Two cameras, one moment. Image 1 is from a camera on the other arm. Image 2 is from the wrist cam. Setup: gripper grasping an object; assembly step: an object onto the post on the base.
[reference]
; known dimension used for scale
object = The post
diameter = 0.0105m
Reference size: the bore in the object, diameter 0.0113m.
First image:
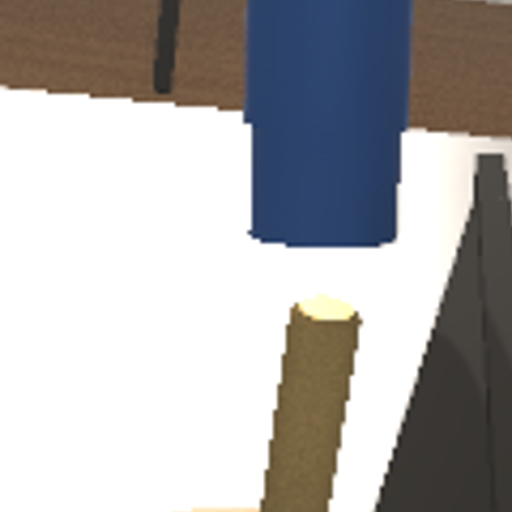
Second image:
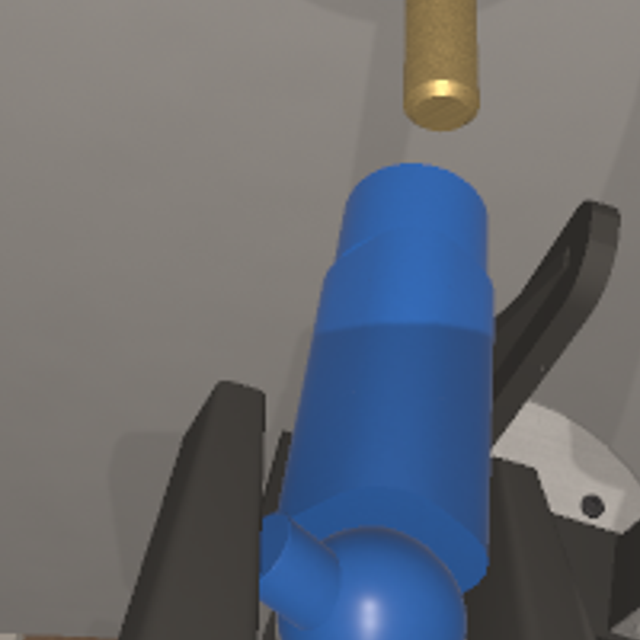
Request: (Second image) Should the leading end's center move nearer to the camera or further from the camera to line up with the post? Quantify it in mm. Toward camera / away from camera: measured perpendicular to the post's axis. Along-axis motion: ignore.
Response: nearer, 6.4 mm
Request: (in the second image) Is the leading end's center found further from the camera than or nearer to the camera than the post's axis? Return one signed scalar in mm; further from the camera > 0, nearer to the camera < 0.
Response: +6.4
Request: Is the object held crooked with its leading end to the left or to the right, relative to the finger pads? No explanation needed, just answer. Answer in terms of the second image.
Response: right
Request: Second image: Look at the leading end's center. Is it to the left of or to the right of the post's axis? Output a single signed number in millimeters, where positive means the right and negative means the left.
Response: -3.5
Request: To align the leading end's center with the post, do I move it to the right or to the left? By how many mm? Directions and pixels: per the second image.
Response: right, 3.5 mm
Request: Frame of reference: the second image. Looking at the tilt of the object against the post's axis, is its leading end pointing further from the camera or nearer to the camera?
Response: further
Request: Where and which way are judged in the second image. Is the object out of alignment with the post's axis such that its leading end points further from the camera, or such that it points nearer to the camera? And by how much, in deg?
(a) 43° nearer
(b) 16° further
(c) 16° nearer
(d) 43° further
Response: b
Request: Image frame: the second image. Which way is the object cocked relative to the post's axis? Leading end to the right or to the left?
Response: right
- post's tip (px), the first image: (327, 307)
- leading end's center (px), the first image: (323, 238)
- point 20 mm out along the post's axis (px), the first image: (348, 176)
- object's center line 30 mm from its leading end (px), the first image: (330, 7)
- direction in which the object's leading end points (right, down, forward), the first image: [-0.04, 0.99, 0.12]
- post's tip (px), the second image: (441, 114)
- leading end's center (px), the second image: (415, 220)
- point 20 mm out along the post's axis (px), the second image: (442, 233)
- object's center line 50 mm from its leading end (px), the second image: (381, 527)
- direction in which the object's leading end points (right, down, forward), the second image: [0.13, -0.60, 0.79]
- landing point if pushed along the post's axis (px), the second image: (416, 143)
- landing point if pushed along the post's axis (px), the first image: (309, 328)
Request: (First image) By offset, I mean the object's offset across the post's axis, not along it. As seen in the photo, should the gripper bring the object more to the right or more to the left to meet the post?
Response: It should bring it more to the right.
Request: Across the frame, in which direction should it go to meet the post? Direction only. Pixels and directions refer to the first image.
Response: right
